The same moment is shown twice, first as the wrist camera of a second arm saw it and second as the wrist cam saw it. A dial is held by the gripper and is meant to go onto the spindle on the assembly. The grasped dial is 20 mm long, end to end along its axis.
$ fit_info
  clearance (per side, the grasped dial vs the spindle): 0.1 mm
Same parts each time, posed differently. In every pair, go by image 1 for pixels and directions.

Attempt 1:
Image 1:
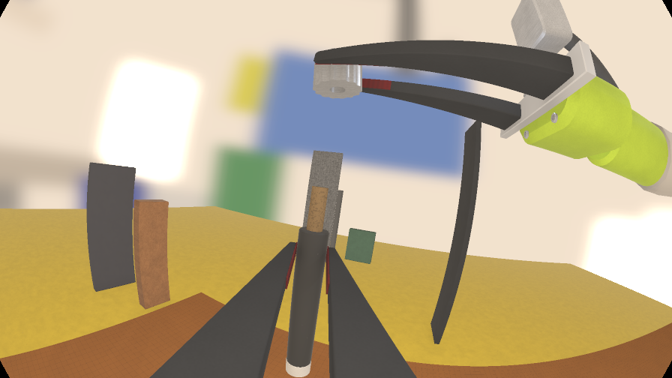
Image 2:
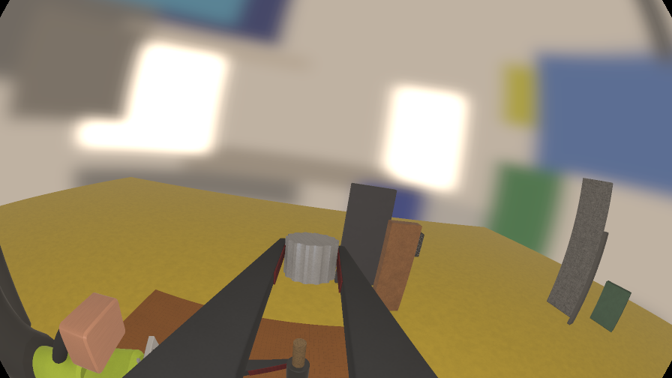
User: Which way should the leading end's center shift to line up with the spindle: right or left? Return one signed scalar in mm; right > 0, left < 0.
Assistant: -1.4
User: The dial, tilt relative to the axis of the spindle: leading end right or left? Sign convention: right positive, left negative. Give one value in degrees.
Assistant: 7
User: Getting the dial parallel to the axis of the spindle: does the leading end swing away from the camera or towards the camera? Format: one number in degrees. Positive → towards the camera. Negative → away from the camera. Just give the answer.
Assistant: -1
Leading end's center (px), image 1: [337, 89]
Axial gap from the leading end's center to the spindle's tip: 56.2 mm

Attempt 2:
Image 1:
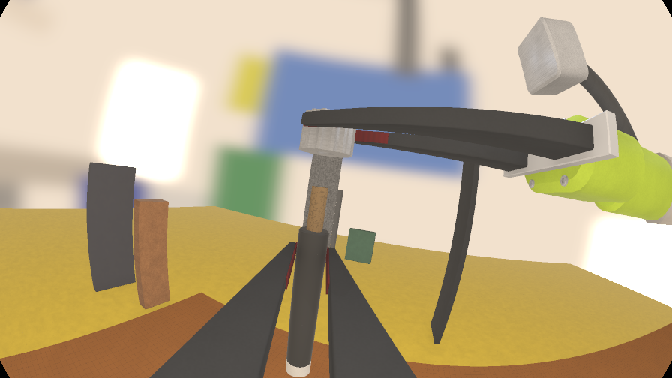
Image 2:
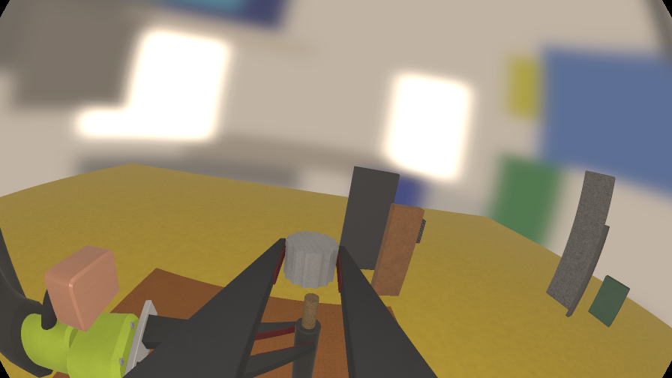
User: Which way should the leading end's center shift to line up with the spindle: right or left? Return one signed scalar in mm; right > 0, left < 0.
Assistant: -0.2
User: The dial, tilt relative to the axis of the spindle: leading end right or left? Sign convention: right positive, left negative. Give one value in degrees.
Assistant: 0
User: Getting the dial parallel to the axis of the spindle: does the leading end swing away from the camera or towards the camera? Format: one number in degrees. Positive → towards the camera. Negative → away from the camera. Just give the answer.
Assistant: 0
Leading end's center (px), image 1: [325, 153]
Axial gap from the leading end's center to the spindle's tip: 18.0 mm

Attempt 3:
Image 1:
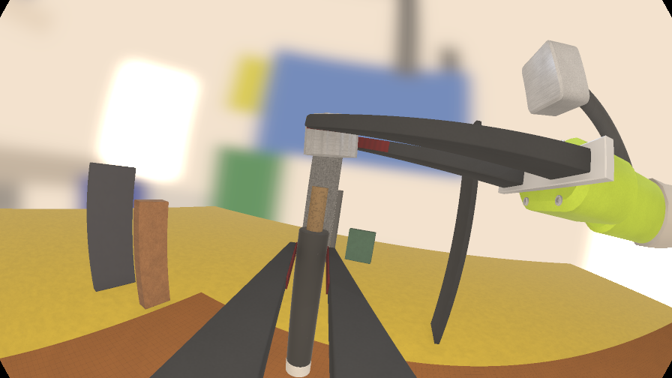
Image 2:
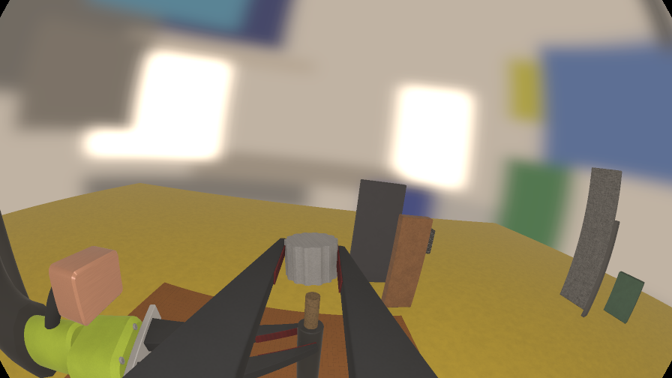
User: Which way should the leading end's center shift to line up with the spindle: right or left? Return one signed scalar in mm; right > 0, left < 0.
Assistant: -2.8
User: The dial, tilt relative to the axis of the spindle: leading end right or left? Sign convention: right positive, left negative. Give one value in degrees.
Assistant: 5
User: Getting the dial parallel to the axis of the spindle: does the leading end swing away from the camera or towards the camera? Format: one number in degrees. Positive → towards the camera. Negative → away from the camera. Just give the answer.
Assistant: 4
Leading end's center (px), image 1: [330, 155]
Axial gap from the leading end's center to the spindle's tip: 17.1 mm
